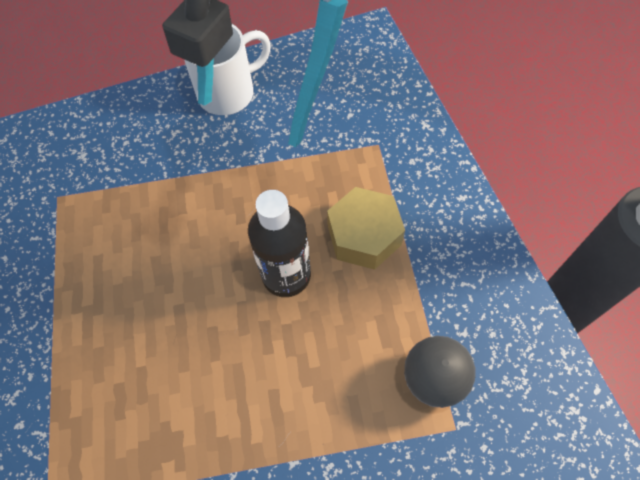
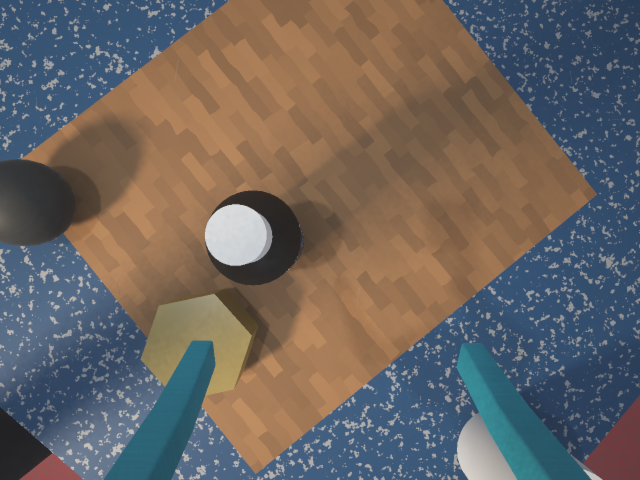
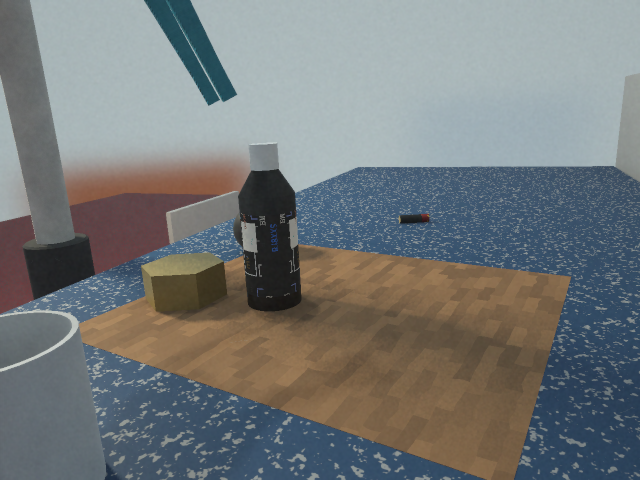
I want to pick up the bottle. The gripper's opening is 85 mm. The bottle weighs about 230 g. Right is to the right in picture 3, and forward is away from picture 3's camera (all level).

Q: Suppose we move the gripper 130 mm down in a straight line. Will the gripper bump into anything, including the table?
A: No
